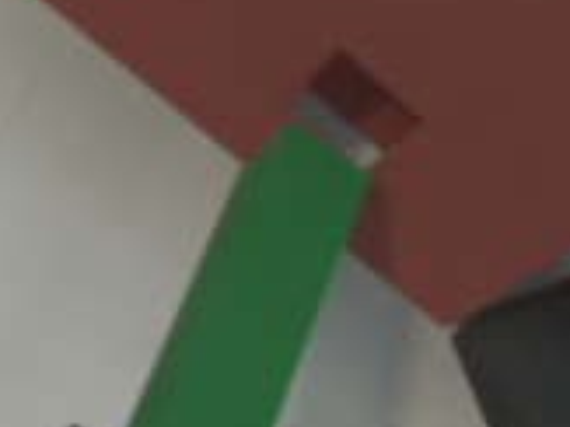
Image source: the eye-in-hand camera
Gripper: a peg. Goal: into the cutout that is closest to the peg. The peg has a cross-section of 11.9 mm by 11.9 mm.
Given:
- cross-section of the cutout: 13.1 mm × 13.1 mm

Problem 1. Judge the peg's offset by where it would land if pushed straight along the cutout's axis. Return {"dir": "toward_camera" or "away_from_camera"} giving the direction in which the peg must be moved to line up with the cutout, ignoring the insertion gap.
{"dir": "toward_camera"}

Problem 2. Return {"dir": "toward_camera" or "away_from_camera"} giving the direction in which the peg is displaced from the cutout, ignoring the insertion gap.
{"dir": "away_from_camera"}

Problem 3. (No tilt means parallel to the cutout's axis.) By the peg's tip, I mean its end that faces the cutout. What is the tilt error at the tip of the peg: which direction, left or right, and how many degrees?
Left, 6°

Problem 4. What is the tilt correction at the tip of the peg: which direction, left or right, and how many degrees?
Right, 6°

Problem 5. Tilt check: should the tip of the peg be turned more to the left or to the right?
right

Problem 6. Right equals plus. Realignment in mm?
1.8 mm
